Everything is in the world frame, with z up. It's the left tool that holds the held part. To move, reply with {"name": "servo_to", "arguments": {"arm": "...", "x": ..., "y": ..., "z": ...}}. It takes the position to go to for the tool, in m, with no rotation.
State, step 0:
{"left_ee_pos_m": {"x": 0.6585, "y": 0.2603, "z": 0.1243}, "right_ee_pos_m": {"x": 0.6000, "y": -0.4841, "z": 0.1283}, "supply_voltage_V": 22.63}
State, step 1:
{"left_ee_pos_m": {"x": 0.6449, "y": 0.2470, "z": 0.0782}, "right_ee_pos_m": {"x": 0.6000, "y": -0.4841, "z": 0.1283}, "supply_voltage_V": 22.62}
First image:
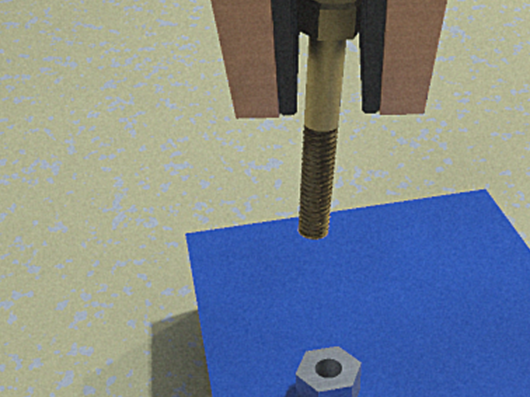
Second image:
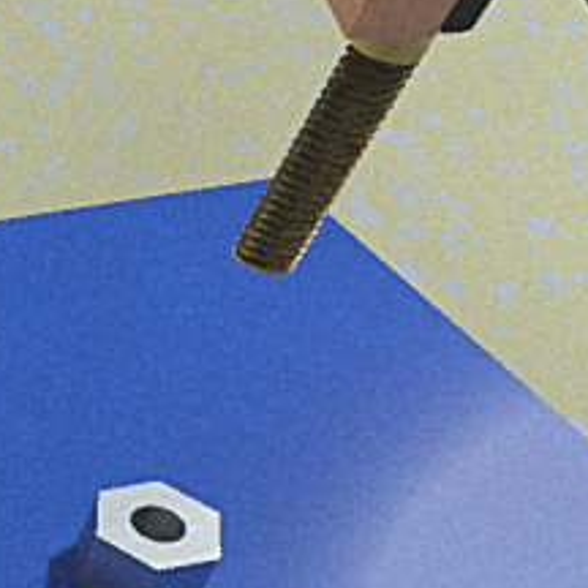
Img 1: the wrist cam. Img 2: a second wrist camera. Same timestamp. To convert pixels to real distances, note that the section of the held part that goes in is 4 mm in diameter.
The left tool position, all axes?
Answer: {"x": 0.6449, "y": 0.2470, "z": 0.0782}
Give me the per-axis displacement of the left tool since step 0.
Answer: {"x": -0.0136, "y": -0.0133, "z": -0.0461}
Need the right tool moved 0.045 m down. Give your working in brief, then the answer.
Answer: Now at {"x": 0.6000, "y": -0.4841, "z": 0.1283}
Move by {"x": 0.0000, "y": 0.0000, "z": -0.0450}
x: 0.6000 + 0.0000 = 0.6000
y: -0.4841 + 0.0000 = -0.4841
z: 0.1283 - 0.0450 = 0.0833
=> {"name": "servo_to", "arguments": {"arm": "right", "x": 0.6000, "y": -0.4841, "z": 0.0833}}
